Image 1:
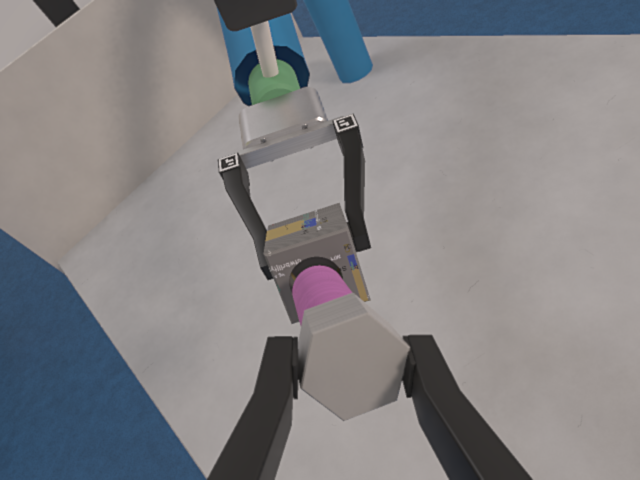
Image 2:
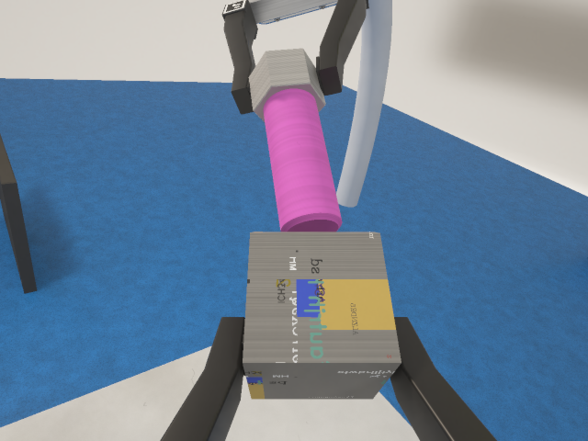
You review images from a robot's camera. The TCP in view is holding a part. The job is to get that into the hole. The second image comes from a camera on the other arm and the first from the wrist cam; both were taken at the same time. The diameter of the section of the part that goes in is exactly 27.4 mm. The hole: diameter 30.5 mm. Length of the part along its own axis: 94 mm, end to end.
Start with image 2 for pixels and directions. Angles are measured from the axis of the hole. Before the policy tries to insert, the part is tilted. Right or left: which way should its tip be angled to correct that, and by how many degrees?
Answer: Left, 7 degrees
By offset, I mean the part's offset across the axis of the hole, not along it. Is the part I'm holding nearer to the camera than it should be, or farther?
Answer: It's nearer than it should be.
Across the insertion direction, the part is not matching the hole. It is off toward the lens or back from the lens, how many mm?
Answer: Toward the lens, 2.1 mm.
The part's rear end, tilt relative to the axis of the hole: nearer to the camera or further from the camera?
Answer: Nearer
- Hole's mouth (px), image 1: [316, 281]
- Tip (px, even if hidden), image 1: [318, 290]
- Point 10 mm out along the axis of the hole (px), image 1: [317, 289]
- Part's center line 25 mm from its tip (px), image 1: [324, 304]
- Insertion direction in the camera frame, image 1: [-0.04, -0.37, 0.93]
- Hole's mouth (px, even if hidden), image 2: [315, 263]
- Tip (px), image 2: [312, 231]
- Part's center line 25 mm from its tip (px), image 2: [303, 183]
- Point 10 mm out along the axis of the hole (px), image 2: [314, 243]
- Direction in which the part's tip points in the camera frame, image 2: [0.14, 0.90, -0.42]
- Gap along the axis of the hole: 1.49 cm
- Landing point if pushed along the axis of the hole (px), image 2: [313, 260]
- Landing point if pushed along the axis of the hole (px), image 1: [316, 278]
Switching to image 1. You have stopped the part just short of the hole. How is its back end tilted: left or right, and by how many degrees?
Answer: Right, 6°
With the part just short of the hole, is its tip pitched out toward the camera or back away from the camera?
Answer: Back away from the camera
